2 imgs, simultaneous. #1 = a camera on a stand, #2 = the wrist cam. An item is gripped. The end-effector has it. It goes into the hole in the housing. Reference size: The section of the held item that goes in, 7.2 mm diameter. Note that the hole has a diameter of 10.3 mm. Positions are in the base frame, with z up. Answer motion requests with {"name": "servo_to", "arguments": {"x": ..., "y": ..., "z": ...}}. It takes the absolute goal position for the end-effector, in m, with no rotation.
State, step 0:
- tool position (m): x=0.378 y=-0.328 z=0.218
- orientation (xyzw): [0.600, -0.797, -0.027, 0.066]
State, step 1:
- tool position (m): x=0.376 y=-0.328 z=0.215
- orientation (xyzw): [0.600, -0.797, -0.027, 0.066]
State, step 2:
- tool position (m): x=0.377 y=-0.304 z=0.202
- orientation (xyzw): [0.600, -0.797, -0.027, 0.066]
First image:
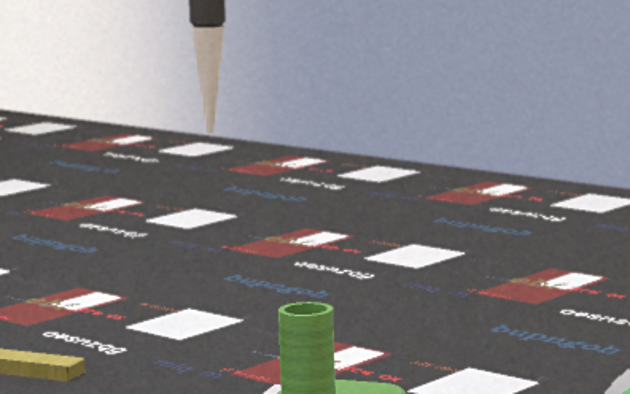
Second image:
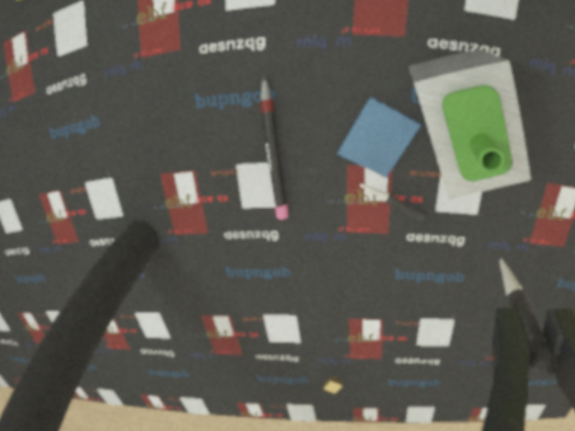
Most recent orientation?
[0.600, -0.797, -0.027, 0.066]
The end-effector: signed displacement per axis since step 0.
x=-0.001 y=0.024 z=-0.016
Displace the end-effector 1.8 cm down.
{"name": "servo_to", "arguments": {"x": 0.377, "y": -0.304, "z": 0.184}}
